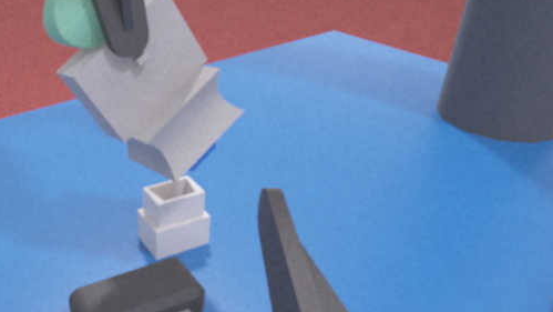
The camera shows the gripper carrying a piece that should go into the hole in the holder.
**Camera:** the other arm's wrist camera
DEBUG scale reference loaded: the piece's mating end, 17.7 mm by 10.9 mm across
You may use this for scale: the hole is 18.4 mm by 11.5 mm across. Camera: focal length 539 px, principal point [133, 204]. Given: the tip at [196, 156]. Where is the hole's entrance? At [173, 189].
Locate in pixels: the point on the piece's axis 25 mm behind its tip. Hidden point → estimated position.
[163, 108]
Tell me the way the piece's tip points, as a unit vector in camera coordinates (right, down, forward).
[0.54, 0.63, 0.56]
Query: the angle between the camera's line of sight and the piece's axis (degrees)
56
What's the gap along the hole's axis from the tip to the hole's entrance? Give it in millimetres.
22 mm
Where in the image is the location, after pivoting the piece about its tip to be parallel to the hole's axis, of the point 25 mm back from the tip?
[199, 94]
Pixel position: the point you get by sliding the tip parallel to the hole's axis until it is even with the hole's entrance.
[195, 204]
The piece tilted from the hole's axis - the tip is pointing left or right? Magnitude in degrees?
30 deg right
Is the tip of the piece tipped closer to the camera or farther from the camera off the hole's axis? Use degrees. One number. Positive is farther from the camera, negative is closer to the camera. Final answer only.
10
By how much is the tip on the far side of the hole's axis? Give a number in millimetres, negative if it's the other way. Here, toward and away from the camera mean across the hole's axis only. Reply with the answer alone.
-11
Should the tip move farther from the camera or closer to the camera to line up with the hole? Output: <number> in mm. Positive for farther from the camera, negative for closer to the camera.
11
